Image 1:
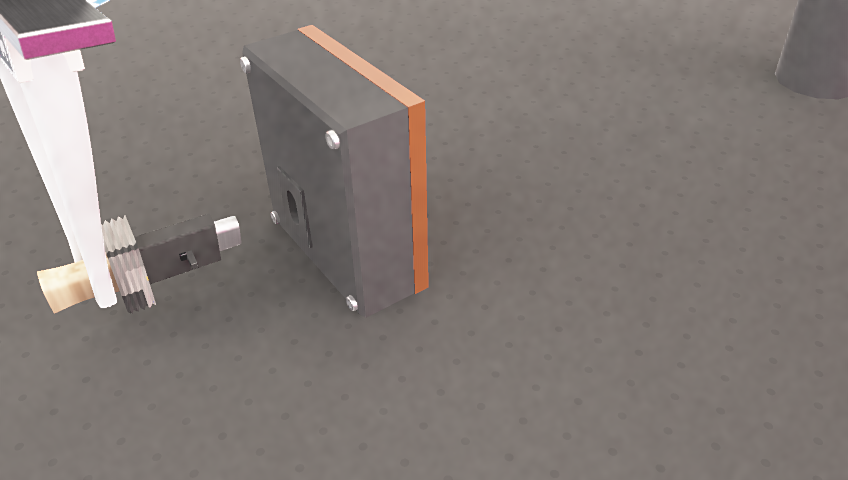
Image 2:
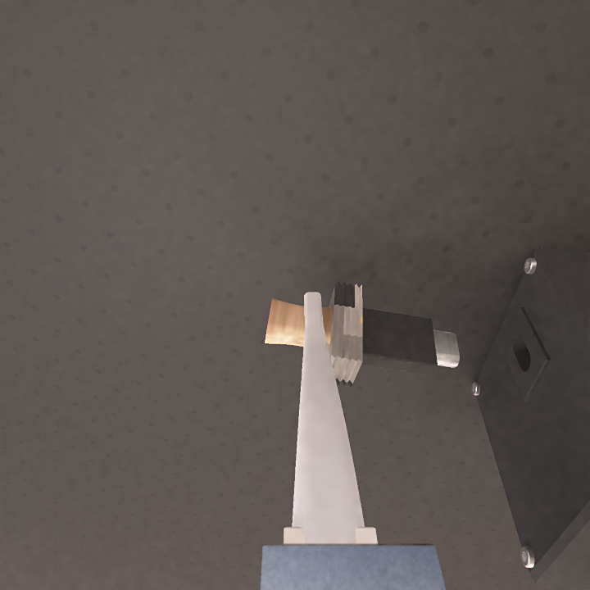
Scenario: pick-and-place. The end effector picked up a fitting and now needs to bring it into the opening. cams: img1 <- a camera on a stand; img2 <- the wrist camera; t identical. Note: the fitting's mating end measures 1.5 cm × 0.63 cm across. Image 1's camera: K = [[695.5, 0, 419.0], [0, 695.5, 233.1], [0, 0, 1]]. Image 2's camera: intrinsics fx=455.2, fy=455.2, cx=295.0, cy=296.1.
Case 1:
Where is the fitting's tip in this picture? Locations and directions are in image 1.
x=237, y=229
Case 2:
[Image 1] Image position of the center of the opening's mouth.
x=293, y=208
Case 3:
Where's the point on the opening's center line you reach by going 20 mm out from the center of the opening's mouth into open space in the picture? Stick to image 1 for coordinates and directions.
x=249, y=226
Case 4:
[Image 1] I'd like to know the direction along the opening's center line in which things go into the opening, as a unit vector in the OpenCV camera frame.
[0.82, -0.38, 0.43]
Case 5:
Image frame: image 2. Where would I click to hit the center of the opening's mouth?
x=521, y=352
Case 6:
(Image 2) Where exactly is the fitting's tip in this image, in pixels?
x=454, y=350
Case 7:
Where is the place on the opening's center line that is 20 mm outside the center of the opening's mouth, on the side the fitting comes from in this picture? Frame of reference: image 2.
x=468, y=346
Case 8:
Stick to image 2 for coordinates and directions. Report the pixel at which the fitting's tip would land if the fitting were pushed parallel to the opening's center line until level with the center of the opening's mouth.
x=521, y=357
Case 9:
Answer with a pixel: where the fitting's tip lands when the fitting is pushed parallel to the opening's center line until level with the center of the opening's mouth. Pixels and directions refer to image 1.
x=293, y=207
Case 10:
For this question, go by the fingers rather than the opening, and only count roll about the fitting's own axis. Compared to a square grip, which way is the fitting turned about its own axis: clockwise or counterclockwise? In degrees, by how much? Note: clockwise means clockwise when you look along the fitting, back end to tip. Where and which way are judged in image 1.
13 deg clockwise
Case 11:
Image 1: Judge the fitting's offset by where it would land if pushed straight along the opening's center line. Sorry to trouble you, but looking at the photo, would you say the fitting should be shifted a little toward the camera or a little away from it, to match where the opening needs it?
away
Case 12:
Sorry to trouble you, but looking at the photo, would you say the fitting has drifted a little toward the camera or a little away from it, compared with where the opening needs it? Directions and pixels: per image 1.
toward
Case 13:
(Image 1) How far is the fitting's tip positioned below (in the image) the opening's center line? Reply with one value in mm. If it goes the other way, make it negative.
-0.3
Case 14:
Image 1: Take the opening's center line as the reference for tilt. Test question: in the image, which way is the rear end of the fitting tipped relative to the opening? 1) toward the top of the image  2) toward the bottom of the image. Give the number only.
1
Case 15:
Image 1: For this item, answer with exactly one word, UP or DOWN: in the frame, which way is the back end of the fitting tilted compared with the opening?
UP
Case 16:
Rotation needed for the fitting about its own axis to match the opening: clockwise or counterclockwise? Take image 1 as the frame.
Counterclockwise
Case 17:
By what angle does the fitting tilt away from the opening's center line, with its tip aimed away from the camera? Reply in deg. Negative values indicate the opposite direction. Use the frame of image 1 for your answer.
-3
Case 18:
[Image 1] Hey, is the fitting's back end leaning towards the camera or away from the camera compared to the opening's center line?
Away
